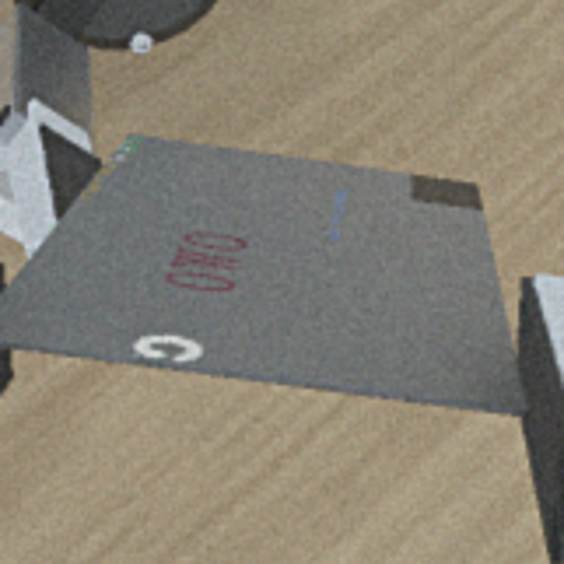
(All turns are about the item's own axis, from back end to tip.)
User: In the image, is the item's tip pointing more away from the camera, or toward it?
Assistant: away

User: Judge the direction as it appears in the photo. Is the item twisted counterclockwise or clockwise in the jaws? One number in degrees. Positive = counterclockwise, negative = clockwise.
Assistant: -7

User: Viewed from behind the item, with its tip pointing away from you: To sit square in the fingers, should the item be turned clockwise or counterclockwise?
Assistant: counterclockwise

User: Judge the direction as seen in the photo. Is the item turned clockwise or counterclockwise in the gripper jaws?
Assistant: clockwise

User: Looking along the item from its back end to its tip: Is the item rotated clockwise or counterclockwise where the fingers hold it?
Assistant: clockwise
